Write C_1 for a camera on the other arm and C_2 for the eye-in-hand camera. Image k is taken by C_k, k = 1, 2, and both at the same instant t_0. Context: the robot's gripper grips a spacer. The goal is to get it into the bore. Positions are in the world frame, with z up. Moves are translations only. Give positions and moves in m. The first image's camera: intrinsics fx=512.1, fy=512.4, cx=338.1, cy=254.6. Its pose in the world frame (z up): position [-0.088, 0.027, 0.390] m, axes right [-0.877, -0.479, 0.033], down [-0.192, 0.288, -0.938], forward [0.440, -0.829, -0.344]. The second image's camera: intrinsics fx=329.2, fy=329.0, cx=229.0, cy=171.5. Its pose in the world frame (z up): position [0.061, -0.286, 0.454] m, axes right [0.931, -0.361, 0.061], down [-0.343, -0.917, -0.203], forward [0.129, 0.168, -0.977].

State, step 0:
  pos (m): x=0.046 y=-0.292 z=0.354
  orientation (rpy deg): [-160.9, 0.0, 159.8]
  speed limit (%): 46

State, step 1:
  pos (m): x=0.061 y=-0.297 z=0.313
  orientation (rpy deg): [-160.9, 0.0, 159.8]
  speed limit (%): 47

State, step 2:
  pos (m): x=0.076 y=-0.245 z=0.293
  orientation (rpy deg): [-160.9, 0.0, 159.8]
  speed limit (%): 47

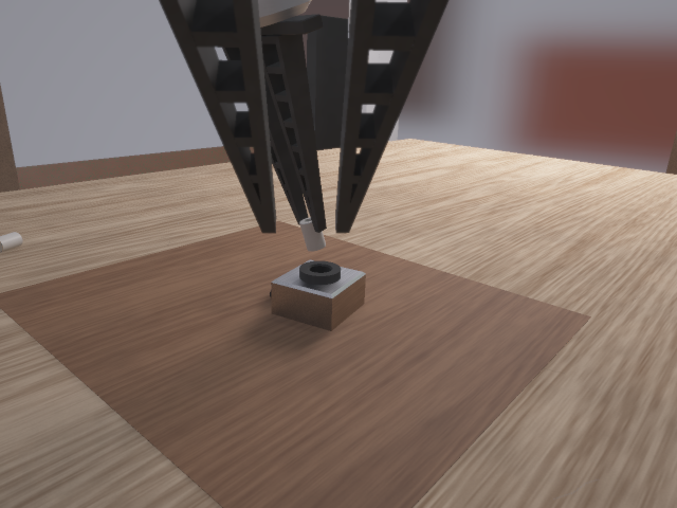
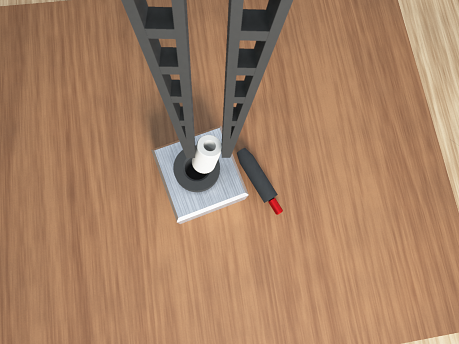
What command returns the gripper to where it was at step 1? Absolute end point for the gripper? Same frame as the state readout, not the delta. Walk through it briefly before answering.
Now at x=0.076 y=-0.245 z=0.293
Move by x=-0.015 y=-0.052 z=0.020
x: 0.076 - 0.015 = 0.061
y: -0.245 - 0.052 = -0.297
z: 0.293 + 0.020 = 0.313
Final answer: x=0.061 y=-0.297 z=0.313
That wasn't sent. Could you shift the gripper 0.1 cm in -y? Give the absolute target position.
x=0.076 y=-0.246 z=0.293
